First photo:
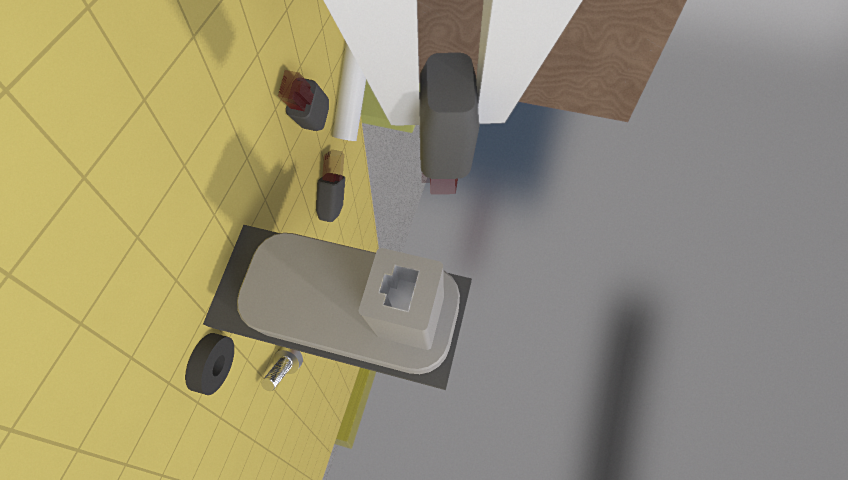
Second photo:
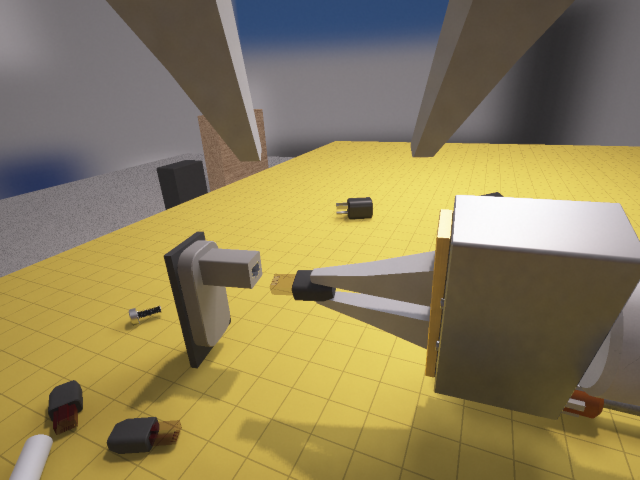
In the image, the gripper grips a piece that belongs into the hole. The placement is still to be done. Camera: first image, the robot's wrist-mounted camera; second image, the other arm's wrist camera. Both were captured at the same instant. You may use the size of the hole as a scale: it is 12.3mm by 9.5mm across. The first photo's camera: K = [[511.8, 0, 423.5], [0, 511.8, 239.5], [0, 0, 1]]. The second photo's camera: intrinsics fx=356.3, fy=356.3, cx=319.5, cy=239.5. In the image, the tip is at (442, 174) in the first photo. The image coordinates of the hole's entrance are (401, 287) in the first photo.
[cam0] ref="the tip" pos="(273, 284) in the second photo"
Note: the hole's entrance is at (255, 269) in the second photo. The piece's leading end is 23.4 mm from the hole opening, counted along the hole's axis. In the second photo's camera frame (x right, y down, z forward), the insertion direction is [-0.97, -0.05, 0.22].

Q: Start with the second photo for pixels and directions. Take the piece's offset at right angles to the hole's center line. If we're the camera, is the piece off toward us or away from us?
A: toward us
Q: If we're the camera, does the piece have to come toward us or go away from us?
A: away from us
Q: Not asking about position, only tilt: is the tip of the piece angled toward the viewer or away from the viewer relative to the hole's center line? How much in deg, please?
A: 2 degrees away
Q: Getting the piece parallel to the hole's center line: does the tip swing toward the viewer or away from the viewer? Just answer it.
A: Toward
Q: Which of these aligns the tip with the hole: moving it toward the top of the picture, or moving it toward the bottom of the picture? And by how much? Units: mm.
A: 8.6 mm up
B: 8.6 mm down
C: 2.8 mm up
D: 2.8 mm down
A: A
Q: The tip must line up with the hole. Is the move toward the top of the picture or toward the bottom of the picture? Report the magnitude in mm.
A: 8.6 mm up
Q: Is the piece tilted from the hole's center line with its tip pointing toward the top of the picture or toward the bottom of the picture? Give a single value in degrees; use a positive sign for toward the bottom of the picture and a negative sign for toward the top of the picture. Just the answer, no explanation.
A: 3
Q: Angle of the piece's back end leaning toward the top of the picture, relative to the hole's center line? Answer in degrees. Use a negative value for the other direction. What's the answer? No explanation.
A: 3
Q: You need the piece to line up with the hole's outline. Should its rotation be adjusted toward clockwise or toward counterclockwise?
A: It should be adjusted toward clockwise.
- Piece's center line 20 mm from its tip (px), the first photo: (445, 134)
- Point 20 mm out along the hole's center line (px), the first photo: (394, 267)
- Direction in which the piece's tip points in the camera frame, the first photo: [-0.01, 0.34, 0.94]
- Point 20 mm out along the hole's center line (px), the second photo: (282, 271)
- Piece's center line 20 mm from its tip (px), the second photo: (304, 285)
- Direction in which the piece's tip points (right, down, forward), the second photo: [-0.97, 0.00, 0.24]
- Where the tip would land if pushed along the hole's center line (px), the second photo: (238, 281)
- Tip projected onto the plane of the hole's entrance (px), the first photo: (442, 210)
